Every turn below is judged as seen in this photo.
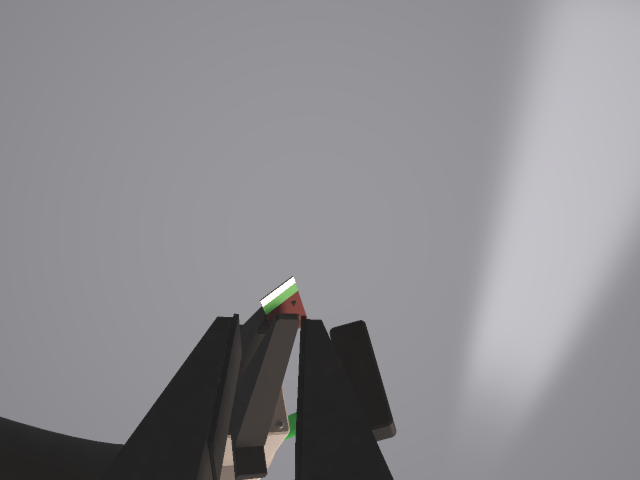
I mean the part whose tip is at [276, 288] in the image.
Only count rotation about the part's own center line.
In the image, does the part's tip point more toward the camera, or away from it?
Toward
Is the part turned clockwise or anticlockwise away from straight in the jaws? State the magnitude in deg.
Anticlockwise, 28 degrees
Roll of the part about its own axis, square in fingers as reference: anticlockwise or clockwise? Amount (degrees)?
Anticlockwise, 28 degrees
